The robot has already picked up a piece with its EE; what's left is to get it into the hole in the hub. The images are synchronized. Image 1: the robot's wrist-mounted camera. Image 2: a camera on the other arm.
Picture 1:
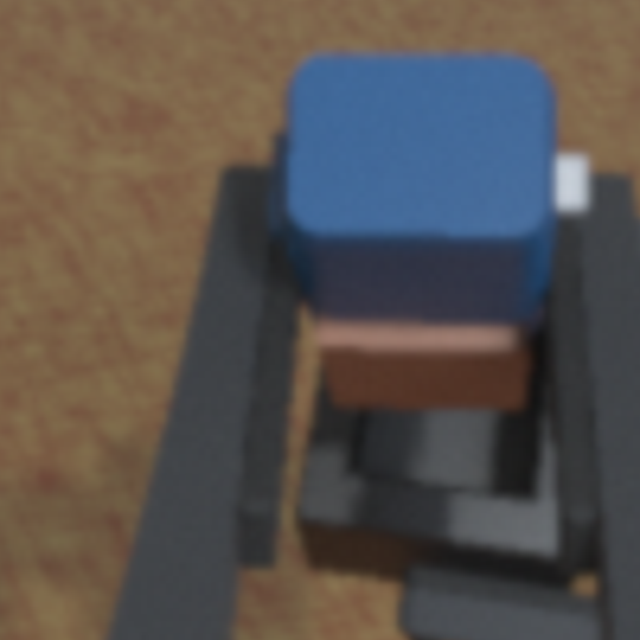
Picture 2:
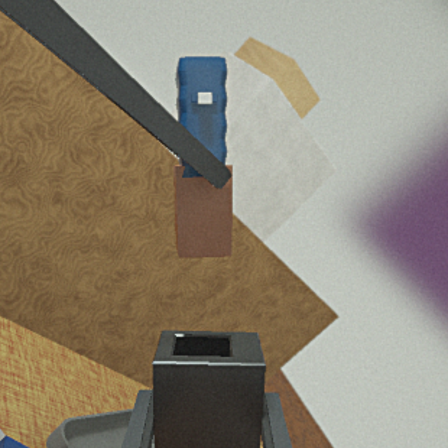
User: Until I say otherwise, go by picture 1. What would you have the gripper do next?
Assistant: Turn the piece 7° clockwise, as seen from its tail end. Move the piece 2.5 mm to the right. Then guide it straight in.
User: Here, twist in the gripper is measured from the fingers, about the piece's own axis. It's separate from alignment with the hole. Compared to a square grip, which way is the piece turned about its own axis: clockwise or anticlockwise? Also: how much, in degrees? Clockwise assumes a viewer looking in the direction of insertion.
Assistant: 0°
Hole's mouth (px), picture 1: (452, 392)
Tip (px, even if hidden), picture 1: (430, 319)
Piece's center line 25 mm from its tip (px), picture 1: (425, 246)
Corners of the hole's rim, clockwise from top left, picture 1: (375, 291), (554, 316), (532, 496), (348, 469)
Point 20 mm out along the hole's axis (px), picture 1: (456, 344)
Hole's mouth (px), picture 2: (202, 344)
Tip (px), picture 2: (202, 253)
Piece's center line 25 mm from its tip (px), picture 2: (201, 167)
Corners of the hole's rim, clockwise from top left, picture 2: (176, 334), (229, 335), (230, 355), (172, 354)
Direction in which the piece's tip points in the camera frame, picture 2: [0.01, 0.93, 0.36]
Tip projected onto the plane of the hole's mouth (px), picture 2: (201, 342)
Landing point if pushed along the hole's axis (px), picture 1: (427, 392)
